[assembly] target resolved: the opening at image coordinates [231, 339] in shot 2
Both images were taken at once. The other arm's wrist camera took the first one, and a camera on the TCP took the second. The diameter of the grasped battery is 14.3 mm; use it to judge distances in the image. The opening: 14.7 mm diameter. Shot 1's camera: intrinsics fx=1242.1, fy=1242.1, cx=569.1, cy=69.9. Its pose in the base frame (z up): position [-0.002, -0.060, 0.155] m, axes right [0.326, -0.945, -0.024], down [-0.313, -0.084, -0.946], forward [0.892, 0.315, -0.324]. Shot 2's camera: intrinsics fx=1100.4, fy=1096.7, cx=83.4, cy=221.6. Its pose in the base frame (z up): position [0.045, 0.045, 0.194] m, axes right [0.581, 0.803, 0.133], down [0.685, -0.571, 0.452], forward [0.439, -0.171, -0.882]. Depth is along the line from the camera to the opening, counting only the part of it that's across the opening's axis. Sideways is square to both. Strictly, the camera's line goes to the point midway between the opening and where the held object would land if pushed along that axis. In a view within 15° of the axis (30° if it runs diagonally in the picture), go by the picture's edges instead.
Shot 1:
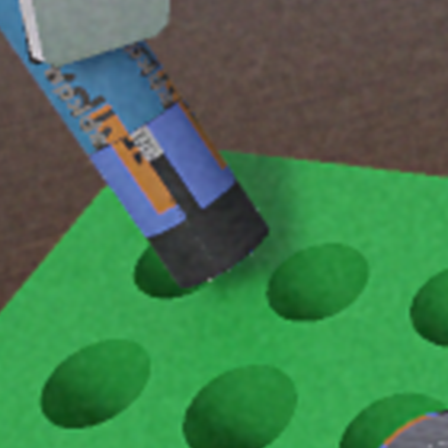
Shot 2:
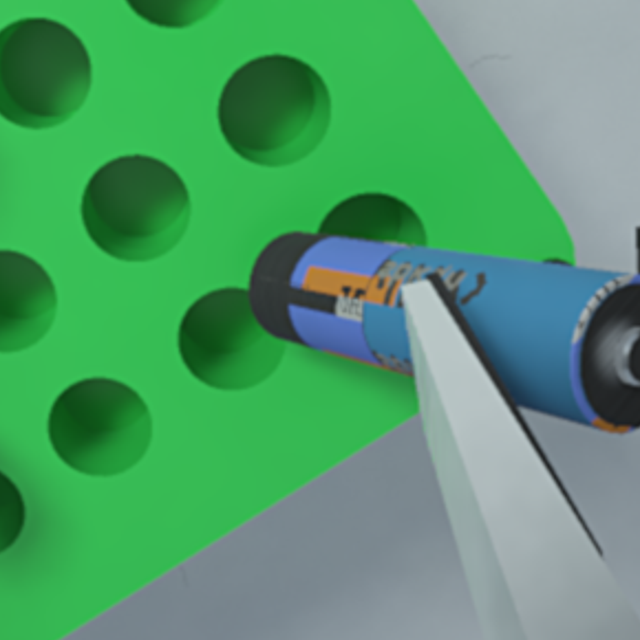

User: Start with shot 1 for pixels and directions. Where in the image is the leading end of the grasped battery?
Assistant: (226, 258)
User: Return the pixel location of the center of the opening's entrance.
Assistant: (318, 281)
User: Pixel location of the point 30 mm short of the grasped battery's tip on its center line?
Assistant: (102, 76)
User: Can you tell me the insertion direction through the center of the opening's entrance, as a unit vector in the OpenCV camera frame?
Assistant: [0.13, 0.78, 0.61]
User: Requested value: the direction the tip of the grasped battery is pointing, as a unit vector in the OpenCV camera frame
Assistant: [0.48, 0.84, 0.23]
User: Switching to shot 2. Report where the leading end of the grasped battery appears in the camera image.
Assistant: (293, 285)
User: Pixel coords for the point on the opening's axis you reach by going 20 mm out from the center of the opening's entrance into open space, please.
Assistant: (241, 389)
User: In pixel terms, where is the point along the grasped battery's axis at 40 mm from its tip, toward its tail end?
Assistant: (541, 336)
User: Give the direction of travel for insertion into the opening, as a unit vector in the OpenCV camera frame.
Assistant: [0.07, -0.19, 0.98]
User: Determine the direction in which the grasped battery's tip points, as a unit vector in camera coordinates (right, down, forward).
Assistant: [-0.42, -0.07, 0.90]
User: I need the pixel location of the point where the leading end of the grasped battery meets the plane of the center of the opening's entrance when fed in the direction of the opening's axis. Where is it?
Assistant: (288, 275)
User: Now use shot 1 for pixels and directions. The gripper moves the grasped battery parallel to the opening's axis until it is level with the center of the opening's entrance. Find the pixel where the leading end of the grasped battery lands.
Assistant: (238, 286)
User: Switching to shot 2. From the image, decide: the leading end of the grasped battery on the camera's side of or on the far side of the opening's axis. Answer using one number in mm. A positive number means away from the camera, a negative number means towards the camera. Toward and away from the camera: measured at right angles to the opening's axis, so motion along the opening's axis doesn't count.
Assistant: -6.4
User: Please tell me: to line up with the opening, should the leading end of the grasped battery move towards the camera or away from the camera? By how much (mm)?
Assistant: away, 6.4 mm
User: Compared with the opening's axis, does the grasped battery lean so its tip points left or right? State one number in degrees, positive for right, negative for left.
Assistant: -30
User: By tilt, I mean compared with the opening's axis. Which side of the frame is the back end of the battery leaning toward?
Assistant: Right
